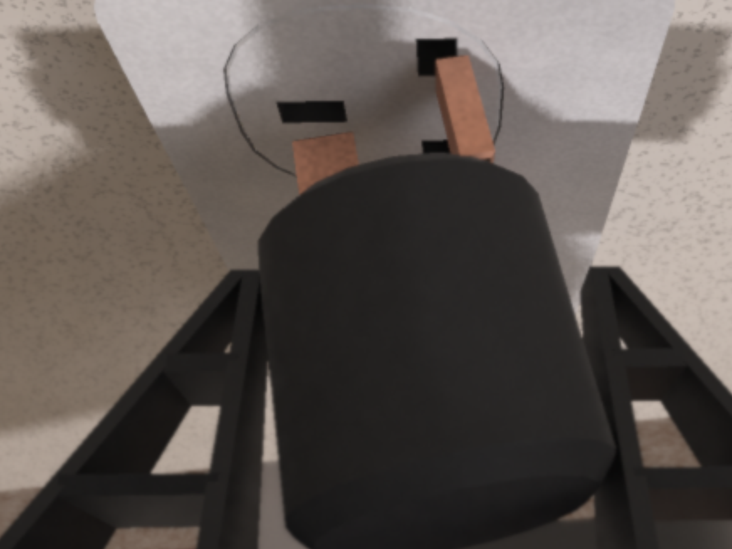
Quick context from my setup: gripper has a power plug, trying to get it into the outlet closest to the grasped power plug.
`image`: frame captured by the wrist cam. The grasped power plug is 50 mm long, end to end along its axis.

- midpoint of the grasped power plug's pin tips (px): (379, 133)
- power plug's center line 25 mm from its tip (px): (413, 303)
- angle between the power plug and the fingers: 10°
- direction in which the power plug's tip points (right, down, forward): [-0.20, -0.84, 0.51]
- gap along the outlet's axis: 3.3 mm
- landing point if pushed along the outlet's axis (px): (380, 113)
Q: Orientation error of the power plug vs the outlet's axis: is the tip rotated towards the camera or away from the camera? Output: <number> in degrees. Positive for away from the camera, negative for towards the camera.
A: 1
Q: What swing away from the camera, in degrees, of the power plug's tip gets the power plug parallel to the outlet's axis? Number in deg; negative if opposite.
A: -1
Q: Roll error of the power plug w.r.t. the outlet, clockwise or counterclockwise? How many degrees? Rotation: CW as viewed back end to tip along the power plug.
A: clockwise, 1°
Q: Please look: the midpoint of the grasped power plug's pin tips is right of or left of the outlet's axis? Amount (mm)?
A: right, 1.7 mm
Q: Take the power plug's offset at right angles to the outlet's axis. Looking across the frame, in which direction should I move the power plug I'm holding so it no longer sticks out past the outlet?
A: To the left.
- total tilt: 10°
